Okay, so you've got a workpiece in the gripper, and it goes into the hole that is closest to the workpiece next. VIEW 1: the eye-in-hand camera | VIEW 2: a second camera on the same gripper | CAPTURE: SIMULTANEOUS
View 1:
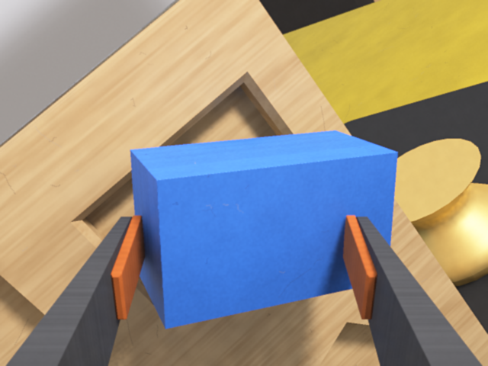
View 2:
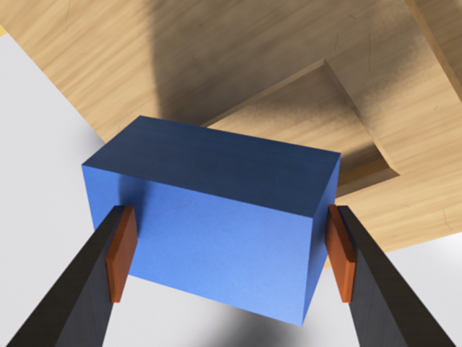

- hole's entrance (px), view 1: [205, 197]
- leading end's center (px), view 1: [240, 200]
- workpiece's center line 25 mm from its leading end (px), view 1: [284, 235]
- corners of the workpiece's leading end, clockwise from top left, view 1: [130, 149], [335, 130], [330, 241], [139, 274]
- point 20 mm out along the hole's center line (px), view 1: [226, 216]
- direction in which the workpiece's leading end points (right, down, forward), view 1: [-0.37, -0.27, 0.89]
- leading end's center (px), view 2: [234, 184]
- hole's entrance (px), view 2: [268, 162]
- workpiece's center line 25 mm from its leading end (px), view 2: [193, 243]
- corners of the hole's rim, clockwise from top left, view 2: [163, 153], [321, 68], [389, 172], [229, 231]
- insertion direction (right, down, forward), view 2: [0.31, -0.59, 0.74]
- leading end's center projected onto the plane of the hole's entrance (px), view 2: [246, 161]
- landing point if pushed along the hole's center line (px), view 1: [228, 190]
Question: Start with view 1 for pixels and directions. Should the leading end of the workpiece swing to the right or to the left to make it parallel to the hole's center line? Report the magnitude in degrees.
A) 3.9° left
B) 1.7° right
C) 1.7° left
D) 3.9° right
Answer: D
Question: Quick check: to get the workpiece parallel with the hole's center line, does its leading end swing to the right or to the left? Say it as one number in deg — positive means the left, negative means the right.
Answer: -3.9
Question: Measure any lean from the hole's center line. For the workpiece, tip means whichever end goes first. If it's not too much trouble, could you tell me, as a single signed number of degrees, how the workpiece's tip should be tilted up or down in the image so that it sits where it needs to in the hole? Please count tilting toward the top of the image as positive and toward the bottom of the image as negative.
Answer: -4.3°
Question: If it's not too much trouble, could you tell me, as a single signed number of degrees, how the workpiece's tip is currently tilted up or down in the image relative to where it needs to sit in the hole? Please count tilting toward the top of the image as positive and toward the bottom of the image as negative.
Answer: +4.3°
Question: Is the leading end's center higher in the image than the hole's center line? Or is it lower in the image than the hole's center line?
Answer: higher
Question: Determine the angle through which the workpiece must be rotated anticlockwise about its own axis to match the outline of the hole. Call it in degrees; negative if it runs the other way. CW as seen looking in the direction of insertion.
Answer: 36.2
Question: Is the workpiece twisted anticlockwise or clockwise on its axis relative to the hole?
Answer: clockwise
